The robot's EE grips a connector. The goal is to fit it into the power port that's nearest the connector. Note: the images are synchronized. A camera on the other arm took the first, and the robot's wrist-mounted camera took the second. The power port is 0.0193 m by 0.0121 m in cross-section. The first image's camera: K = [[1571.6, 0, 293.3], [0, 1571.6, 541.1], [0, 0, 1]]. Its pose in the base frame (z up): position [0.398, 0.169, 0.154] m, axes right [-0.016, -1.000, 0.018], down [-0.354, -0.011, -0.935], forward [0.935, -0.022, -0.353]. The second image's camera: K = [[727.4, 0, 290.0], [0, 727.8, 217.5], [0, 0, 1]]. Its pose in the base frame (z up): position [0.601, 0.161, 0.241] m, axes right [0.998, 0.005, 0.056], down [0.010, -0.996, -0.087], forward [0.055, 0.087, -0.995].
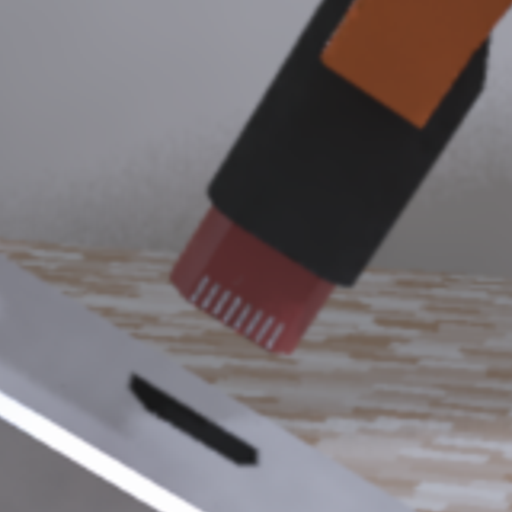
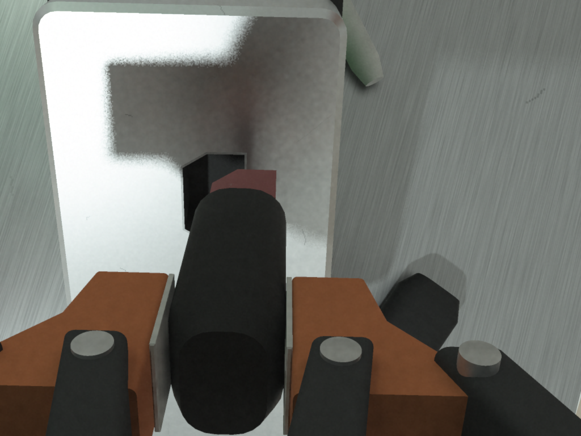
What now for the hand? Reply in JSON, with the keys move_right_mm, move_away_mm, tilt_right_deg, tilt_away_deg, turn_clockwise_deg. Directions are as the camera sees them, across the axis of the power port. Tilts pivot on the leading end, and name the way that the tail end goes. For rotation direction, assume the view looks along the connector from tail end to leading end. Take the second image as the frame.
{"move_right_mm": -5.9, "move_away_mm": 3.4, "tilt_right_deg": 2, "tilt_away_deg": 0, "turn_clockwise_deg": 0}
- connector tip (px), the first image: (230, 316)
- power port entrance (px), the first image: (194, 424)
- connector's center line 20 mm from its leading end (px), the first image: (313, 185)
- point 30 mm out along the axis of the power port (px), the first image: (321, 227)
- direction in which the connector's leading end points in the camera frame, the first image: [-0.54, 0.78, 0.33]
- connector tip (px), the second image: (244, 216)
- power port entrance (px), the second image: (214, 199)
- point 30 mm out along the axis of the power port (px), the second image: (205, 278)
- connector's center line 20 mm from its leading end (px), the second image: (237, 272)
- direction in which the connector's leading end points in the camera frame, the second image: [0.00, -0.45, 0.90]
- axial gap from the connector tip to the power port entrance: 13 mm
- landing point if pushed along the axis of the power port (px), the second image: (244, 185)
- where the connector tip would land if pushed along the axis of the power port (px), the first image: (176, 399)
